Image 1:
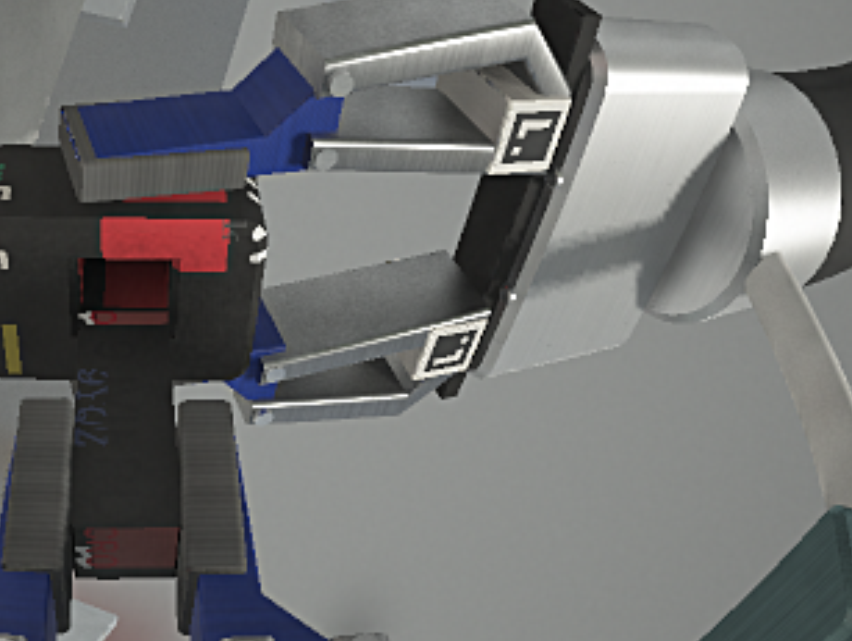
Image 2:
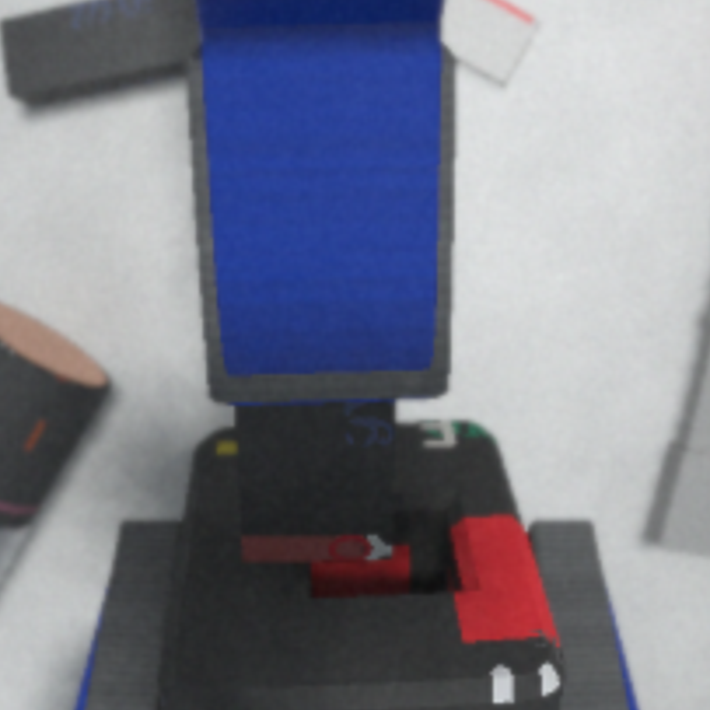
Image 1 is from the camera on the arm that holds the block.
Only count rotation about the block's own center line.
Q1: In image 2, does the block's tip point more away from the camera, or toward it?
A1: Away
